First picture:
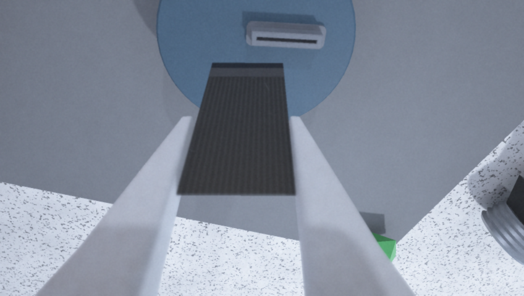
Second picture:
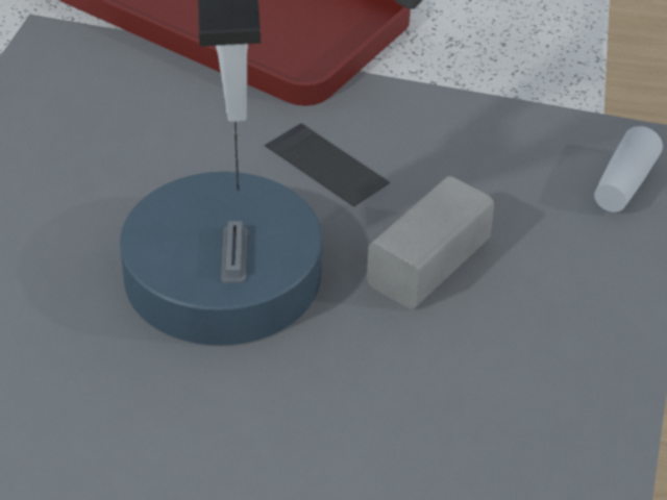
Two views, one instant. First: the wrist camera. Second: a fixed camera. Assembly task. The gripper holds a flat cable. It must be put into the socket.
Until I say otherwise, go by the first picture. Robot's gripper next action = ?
Twist the flat cable 4 degrees clockwise, as seen from its back end. Move the flat cable 15.1 mm right and 3.5 mm farther from the camera. Then slide it straight in.
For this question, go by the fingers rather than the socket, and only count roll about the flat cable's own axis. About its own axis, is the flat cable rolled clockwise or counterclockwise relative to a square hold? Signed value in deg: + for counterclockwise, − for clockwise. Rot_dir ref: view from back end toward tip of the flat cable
0
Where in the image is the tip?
[247, 63]
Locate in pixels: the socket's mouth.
[286, 40]
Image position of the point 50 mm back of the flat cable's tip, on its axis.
[238, 162]
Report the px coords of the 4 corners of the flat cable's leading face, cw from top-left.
[212, 62], [282, 62], [282, 65], [213, 65]
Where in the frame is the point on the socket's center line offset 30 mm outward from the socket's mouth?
[293, 74]
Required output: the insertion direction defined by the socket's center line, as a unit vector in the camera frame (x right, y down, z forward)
[-0.01, -0.64, 0.77]
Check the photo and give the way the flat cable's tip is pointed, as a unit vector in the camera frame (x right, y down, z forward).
[0.01, -0.64, 0.77]
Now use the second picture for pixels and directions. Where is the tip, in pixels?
[237, 171]
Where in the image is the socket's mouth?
[234, 244]
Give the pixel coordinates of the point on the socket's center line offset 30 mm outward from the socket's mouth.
[232, 190]
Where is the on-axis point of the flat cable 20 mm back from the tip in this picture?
[235, 133]
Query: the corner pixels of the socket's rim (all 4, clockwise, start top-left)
[233, 224], [236, 224], [235, 265], [231, 265]
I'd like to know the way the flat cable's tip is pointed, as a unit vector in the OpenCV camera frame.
[-0.02, 0.74, 0.68]
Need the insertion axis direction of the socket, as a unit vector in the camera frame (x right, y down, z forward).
[-0.02, 0.72, 0.69]
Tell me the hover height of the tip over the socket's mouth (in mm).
26.4 mm
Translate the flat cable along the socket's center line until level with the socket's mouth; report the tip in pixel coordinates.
[238, 219]
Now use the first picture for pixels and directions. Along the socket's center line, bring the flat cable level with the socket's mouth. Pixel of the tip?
[249, 35]
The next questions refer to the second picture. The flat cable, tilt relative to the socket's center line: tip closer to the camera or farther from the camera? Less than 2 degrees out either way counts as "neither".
neither
